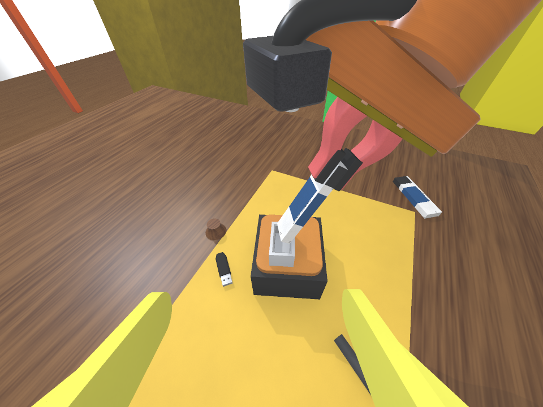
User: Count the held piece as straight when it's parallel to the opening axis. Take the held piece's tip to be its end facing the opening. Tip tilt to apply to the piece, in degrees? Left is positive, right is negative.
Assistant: -27°
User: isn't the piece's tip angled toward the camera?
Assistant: yes
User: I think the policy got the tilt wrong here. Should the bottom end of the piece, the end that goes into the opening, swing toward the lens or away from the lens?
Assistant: away
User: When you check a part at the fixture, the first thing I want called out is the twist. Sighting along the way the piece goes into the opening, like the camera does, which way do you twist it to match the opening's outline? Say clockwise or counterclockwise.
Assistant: clockwise
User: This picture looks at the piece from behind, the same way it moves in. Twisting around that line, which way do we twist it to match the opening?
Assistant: Clockwise.
